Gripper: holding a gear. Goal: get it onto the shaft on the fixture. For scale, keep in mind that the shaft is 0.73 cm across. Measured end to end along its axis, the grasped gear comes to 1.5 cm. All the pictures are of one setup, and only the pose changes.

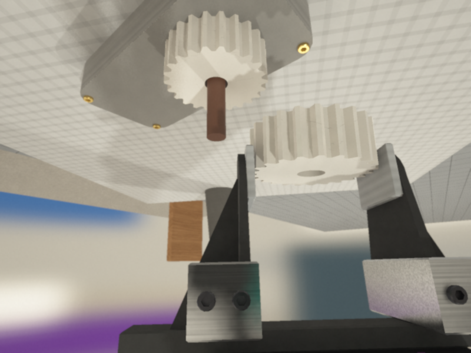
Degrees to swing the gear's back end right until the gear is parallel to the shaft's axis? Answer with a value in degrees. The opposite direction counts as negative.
2
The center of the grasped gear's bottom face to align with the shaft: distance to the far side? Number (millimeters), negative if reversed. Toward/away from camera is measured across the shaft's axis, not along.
3.3

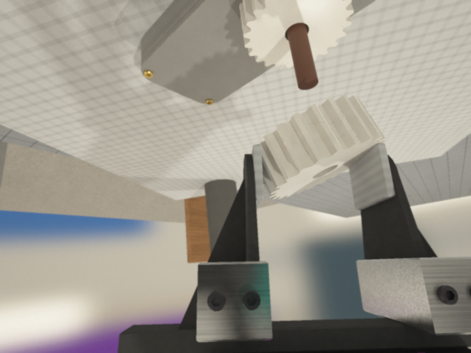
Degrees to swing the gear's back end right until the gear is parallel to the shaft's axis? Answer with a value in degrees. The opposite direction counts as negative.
-16
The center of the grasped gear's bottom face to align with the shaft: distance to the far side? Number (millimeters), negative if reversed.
-2.4

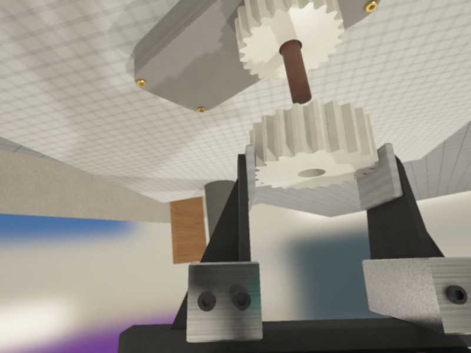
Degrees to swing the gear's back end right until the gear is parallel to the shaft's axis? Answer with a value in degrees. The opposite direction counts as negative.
5
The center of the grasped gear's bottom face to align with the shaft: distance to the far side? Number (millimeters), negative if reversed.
1.9

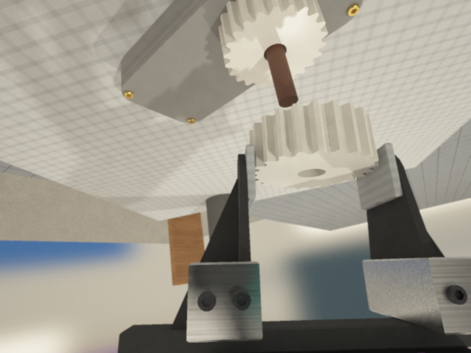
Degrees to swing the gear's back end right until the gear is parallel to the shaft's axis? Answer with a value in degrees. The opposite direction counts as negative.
9
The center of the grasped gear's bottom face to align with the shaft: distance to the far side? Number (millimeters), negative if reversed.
-1.5

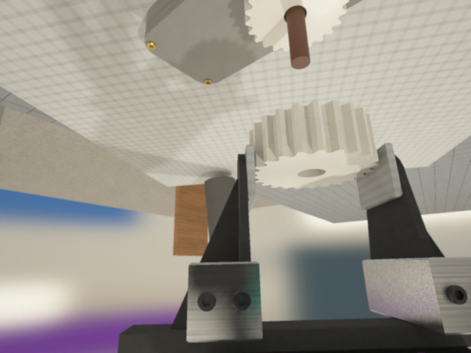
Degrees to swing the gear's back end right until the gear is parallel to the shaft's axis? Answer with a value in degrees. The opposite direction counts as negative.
0
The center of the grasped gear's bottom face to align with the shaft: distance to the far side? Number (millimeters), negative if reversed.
-0.4

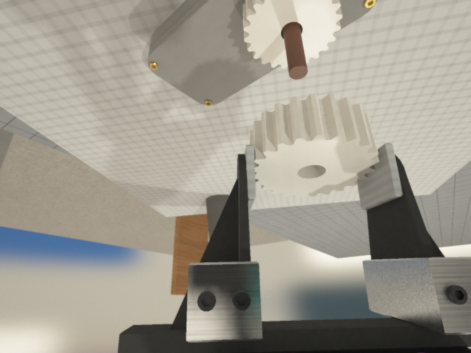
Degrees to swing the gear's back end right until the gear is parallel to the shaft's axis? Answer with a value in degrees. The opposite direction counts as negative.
1
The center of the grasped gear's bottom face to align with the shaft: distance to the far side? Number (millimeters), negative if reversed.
-2.3
